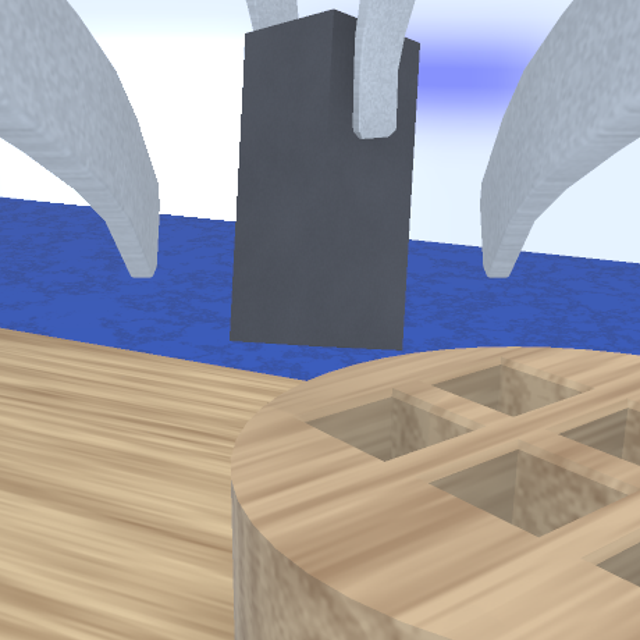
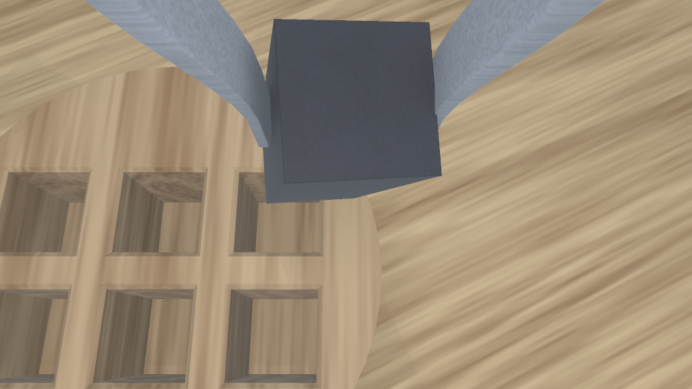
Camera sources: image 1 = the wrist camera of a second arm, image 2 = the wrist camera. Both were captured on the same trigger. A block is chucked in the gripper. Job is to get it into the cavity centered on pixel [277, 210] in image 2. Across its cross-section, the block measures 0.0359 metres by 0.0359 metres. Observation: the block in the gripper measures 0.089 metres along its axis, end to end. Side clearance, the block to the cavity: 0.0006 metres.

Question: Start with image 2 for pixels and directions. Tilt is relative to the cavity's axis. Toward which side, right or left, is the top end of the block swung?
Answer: right

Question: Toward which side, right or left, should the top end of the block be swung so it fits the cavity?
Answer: left

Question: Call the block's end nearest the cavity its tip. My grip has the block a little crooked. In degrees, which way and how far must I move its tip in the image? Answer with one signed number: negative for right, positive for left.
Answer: -6.8°

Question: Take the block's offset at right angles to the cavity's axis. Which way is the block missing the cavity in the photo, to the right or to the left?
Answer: It's missing it to the right.

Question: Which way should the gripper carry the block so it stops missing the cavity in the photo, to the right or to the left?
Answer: It should carry it to the left.

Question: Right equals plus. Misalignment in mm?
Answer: 19.6 mm

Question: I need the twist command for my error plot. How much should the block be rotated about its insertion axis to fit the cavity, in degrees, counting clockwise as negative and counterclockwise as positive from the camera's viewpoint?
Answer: -5.5°

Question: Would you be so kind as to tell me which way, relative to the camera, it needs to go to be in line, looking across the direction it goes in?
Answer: Toward the camera

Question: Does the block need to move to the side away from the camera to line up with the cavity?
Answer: No

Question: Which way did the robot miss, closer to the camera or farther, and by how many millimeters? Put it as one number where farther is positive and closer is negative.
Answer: +10.1 mm

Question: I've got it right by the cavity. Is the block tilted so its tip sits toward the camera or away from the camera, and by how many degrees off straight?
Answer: Tip away from the camera, 16.4°

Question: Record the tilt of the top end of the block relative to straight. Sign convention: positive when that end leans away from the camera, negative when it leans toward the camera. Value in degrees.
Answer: -16.4°

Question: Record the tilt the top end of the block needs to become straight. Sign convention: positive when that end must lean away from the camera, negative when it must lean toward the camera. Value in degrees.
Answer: 16.4°

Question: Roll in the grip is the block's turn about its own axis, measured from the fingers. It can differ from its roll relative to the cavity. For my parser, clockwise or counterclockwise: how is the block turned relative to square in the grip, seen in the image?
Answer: counterclockwise

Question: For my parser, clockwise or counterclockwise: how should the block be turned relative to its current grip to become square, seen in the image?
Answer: clockwise

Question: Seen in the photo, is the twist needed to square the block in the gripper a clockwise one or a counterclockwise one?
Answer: It's a clockwise twist.
